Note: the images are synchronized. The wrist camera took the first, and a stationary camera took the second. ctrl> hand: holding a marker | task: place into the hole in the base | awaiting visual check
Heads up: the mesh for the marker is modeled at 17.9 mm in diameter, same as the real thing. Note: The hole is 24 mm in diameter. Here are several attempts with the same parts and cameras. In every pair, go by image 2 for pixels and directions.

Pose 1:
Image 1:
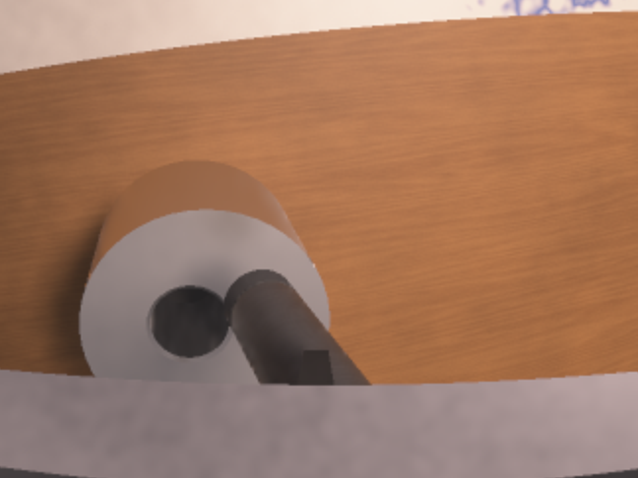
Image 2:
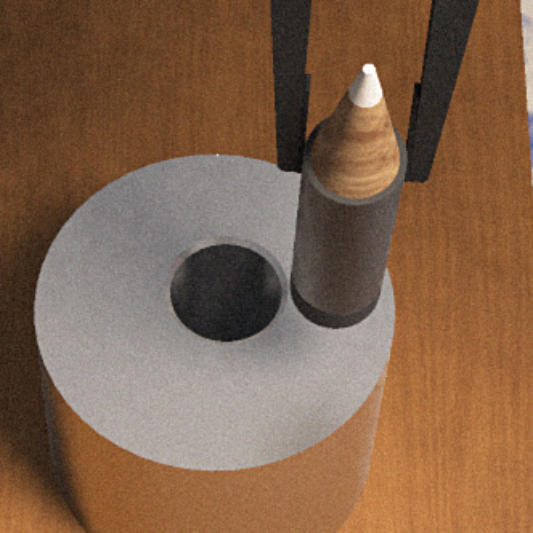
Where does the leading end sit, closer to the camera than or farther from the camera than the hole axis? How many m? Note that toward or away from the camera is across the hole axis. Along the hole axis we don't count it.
Closer, 0.0172 m

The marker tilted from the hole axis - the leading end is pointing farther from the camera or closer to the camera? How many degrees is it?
Farther, 7°
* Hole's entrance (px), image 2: (226, 289)
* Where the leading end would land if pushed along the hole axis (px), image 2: (324, 368)
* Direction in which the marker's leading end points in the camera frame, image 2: [0.02, 0.28, 0.96]
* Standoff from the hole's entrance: 0.0340 m

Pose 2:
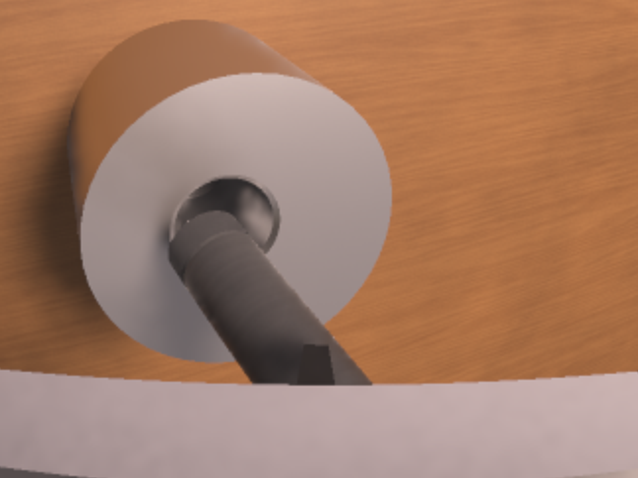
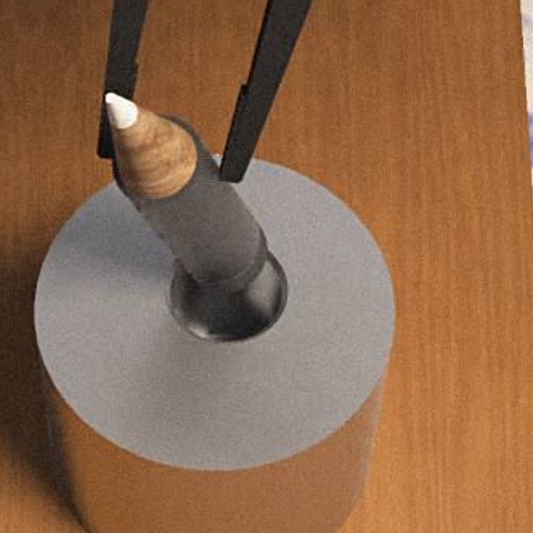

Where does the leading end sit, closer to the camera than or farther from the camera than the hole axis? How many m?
Farther, 0.0066 m

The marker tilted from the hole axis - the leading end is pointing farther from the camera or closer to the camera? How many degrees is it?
Farther, 13°

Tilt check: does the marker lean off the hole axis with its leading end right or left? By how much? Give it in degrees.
Right, 14°
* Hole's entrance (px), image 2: (226, 289)
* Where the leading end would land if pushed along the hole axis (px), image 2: (227, 262)
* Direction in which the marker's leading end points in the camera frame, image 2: [0.26, 0.19, 0.95]
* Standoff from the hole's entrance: 0.0038 m

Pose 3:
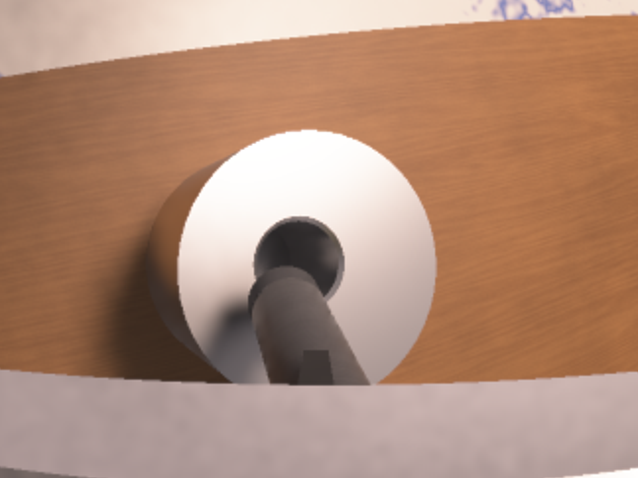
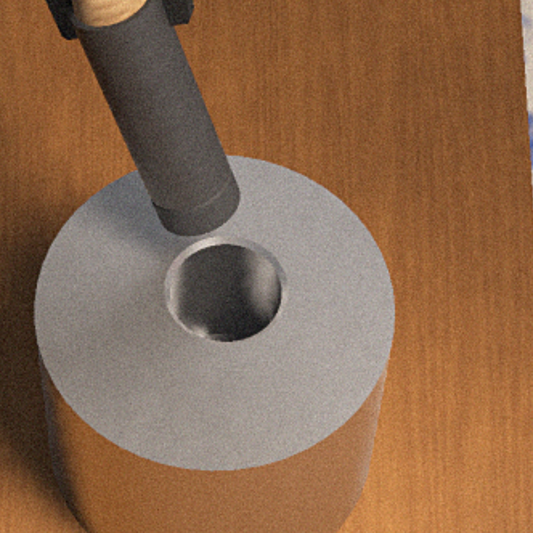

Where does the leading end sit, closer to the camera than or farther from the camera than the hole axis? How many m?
Farther, 0.0112 m

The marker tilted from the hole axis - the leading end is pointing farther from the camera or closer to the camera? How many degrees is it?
Closer, 13°

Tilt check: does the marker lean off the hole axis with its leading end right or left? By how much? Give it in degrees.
Right, 18°
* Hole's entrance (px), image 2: (226, 289)
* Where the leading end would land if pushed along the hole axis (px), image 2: (200, 243)
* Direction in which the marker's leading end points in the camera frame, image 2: [0.30, 0.58, 0.76]
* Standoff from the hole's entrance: 0.0146 m

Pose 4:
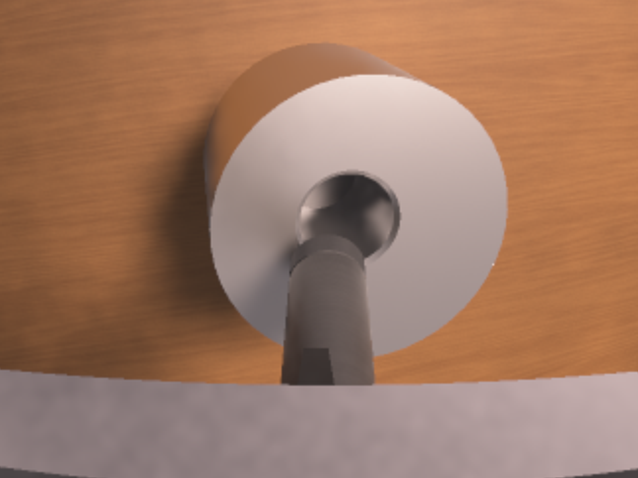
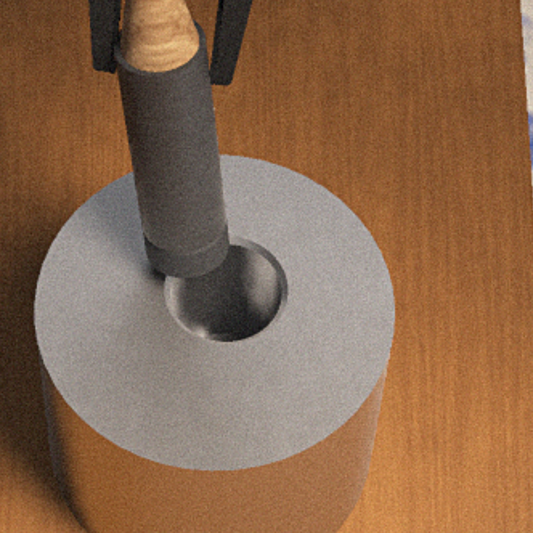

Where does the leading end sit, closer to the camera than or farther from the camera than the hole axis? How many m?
Farther, 0.0068 m

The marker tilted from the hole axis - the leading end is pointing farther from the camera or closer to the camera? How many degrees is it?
Closer, 11°

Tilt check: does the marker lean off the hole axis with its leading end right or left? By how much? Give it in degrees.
Right, 6°
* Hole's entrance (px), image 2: (226, 289)
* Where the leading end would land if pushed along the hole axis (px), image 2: (187, 261)
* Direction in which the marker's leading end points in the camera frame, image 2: [0.10, 0.58, 0.81]
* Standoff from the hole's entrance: 0.0050 m

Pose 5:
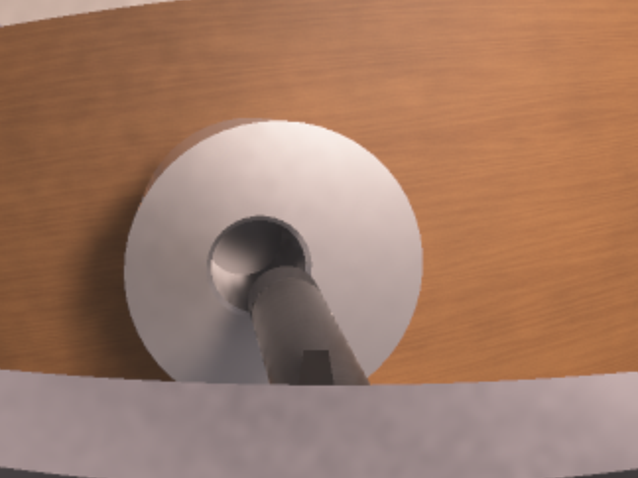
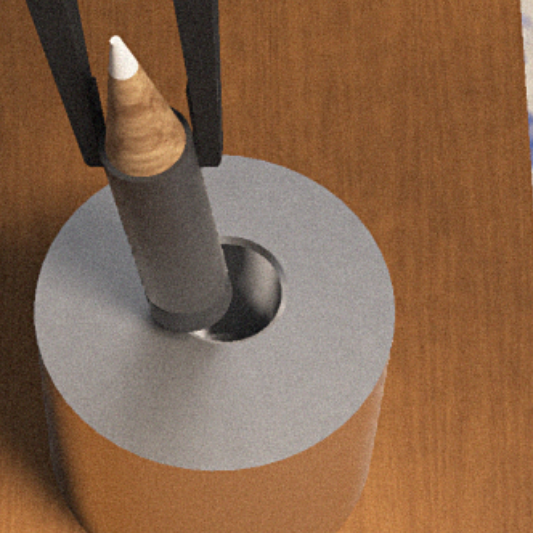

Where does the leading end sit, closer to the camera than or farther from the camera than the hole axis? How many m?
Closer, 0.0045 m

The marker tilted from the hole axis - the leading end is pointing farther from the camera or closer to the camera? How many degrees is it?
0°

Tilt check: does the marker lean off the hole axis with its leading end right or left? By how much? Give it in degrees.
Right, 9°
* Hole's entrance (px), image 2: (226, 289)
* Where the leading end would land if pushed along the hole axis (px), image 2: (190, 307)
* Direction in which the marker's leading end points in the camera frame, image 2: [0.16, 0.41, 0.90]
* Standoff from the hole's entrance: 0.0042 m

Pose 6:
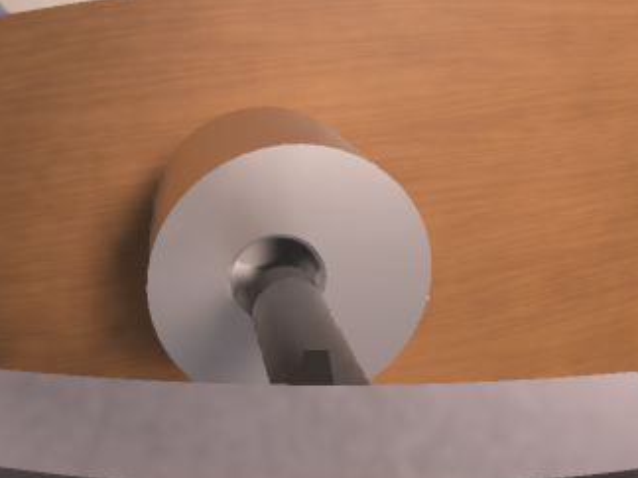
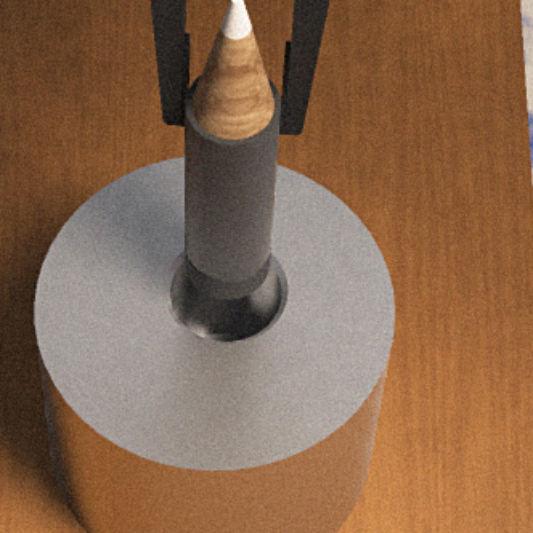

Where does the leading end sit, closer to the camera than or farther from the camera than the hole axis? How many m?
0.0000 m

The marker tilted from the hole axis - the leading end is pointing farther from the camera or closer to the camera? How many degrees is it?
0°

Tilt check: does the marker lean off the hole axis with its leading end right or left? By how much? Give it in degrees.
0°
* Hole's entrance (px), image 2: (226, 289)
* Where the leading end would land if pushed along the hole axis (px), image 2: (226, 289)
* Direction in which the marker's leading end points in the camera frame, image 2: [0.01, 0.40, 0.92]
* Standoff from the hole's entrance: 0.0105 m
